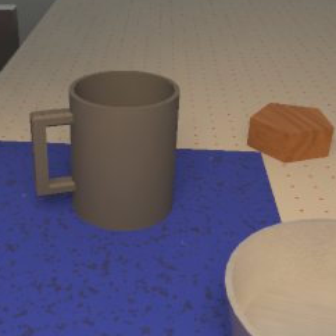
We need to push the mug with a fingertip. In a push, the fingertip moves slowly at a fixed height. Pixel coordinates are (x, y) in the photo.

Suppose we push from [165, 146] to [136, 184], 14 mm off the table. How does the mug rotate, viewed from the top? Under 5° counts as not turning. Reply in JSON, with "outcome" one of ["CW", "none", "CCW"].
{"outcome": "CW"}
